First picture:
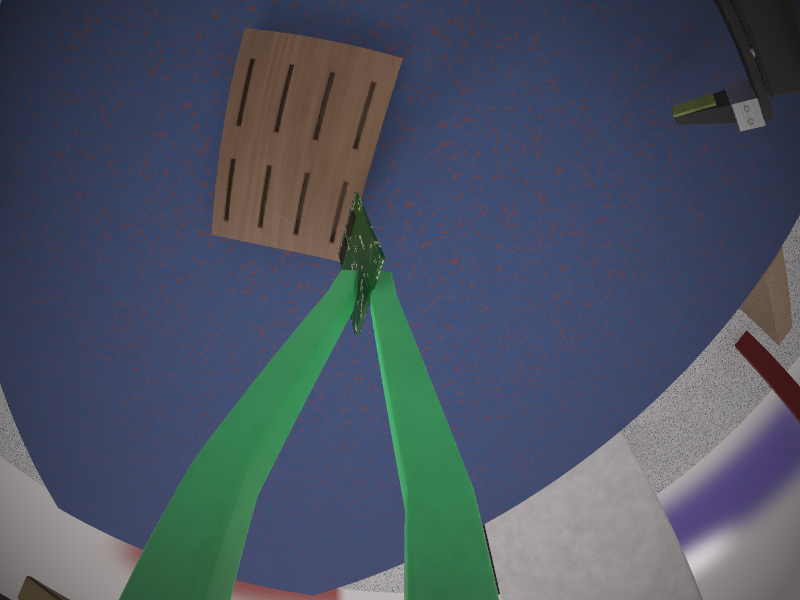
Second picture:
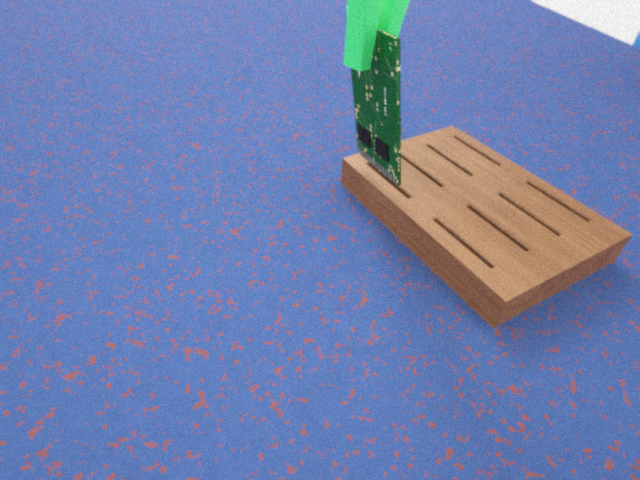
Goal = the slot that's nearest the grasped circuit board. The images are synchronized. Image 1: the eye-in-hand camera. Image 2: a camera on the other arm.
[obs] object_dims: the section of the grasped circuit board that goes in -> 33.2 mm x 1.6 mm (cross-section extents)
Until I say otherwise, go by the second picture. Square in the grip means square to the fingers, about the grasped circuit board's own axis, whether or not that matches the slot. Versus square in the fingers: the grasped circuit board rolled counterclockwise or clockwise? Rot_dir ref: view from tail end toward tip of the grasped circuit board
clockwise

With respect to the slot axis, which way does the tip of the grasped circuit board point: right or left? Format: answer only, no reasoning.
right

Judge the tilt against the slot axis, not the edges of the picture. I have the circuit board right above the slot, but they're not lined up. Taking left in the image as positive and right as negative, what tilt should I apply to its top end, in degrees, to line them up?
-8°

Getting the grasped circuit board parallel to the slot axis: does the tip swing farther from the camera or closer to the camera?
closer

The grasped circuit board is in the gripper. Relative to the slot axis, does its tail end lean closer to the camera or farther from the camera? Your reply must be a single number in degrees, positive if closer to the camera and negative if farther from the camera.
+5

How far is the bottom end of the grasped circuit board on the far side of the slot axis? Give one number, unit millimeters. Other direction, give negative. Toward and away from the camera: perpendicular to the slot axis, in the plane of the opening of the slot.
-2

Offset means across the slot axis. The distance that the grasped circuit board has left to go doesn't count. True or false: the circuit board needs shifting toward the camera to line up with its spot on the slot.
False

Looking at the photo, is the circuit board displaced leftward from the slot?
Yes
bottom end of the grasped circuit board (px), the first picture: x=347, y=223
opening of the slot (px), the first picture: x=338, y=213
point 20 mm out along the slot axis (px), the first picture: x=335, y=226
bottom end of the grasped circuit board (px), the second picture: x=378, y=168
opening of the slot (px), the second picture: x=388, y=178
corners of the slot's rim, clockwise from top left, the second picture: x=366, y=162, x=369, y=161, x=411, y=196, x=408, y=197
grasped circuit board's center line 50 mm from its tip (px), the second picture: x=373, y=65
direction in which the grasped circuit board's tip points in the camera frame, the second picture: [0.14, 0.70, 0.70]
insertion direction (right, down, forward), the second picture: [-0.02, 0.74, 0.67]
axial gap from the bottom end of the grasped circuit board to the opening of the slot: 7 mm
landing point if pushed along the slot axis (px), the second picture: x=376, y=179
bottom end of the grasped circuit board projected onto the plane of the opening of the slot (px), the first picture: x=347, y=218

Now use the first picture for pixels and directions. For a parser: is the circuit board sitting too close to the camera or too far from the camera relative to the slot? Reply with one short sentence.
It is too far from the camera.

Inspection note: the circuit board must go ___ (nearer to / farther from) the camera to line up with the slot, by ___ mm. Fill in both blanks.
Nearer to, 2 mm
